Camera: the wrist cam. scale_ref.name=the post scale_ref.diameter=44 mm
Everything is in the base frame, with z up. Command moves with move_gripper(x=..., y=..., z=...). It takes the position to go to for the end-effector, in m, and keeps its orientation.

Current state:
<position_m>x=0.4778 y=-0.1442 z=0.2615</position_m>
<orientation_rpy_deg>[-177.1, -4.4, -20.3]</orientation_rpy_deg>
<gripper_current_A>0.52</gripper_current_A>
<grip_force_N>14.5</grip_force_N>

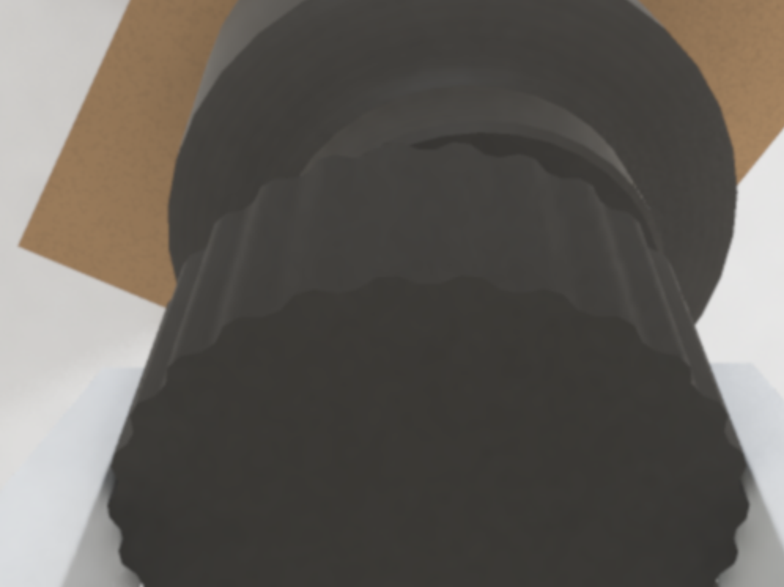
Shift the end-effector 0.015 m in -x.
move_gripper(x=0.4628, y=-0.1442, z=0.2615)

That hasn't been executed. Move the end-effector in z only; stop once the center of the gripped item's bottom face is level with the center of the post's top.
move_gripper(x=0.4778, y=-0.1442, z=0.2447)
